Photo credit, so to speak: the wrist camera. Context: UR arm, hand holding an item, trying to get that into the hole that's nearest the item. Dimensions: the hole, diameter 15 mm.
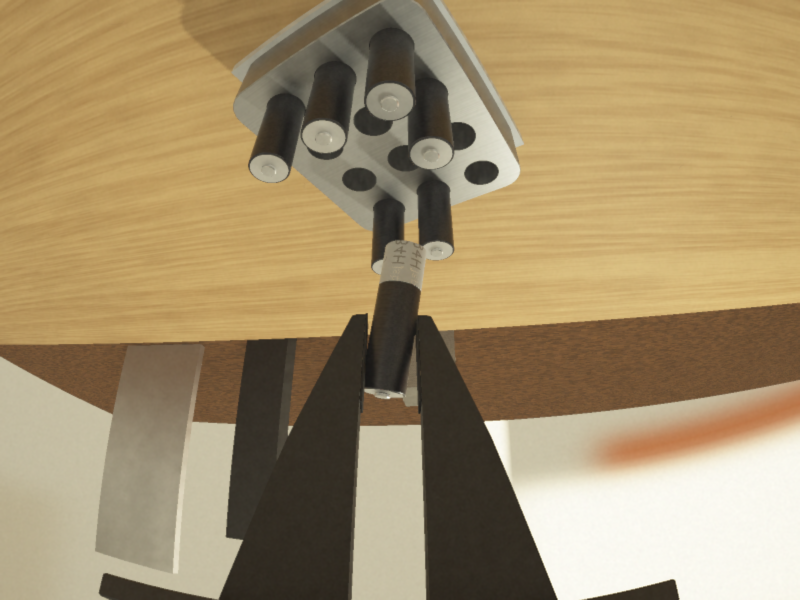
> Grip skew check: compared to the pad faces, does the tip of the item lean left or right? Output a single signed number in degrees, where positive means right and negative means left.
+8
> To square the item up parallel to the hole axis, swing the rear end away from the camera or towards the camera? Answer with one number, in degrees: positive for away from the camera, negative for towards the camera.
-8
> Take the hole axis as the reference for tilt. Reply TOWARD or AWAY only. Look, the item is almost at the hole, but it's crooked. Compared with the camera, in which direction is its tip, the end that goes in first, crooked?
TOWARD
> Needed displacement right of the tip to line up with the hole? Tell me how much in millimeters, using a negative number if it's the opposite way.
0
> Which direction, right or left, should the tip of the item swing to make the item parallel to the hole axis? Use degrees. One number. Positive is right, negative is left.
-9
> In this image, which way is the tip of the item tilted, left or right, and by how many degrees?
Right, 9 degrees
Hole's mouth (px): (405, 158)
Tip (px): (406, 249)
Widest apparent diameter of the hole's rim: 37 px
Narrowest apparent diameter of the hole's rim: 26 px
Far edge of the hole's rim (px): (405, 171)
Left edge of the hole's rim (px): (387, 158)
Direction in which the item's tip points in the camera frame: [0.15, -0.93, 0.35]
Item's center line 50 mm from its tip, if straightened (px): (406, 389)
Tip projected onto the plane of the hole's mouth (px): (405, 158)
